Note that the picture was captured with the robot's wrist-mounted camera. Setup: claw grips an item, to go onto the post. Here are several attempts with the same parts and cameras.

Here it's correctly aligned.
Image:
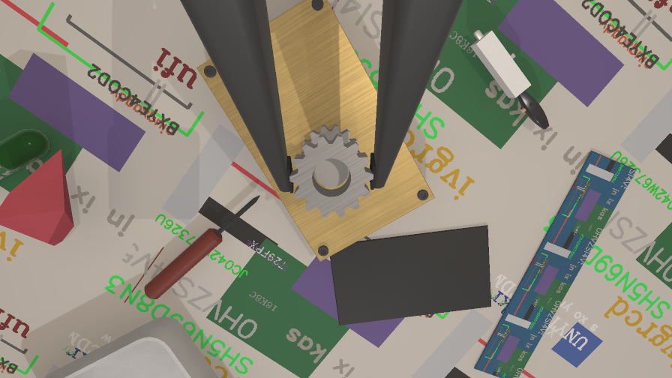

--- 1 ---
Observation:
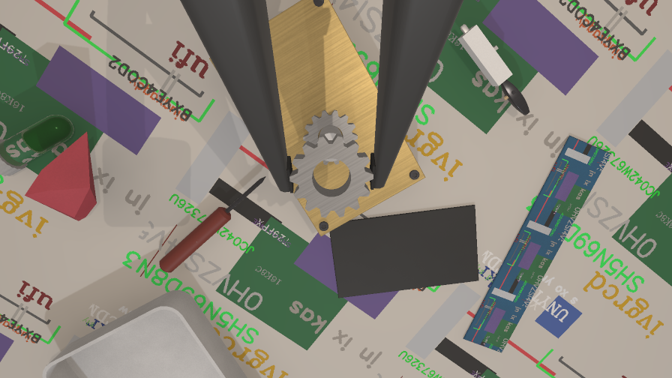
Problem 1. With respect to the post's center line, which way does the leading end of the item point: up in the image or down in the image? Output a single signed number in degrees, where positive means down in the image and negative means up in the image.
0
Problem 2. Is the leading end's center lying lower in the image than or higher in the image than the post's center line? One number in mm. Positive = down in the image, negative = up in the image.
7.1
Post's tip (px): (331, 147)
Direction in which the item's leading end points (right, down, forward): [-0.02, -0.22, 0.97]

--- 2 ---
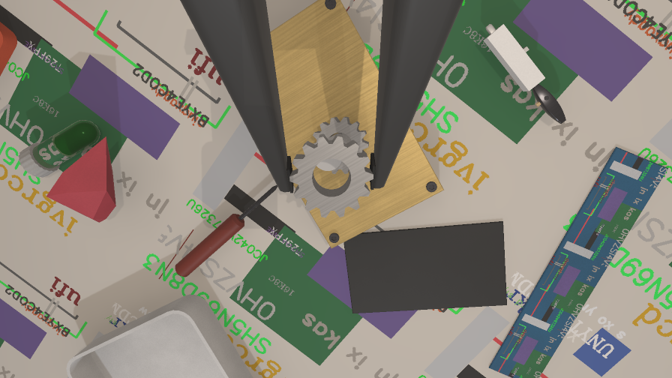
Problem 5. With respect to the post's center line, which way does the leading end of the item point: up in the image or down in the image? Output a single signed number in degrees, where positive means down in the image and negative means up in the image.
-1
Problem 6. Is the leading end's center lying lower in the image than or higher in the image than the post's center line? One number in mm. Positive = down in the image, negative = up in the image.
4.9
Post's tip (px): (327, 156)
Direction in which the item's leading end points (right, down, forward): [-0.02, -0.22, 0.97]

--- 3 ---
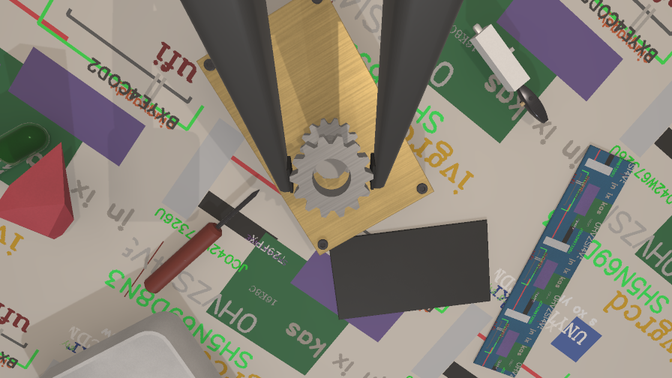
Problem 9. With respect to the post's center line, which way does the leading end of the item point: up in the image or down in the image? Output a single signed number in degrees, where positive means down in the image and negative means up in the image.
0
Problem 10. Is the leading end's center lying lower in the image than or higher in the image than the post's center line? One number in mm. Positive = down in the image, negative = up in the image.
3.5
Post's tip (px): (330, 162)
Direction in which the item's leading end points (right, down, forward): [-0.02, -0.22, 0.97]
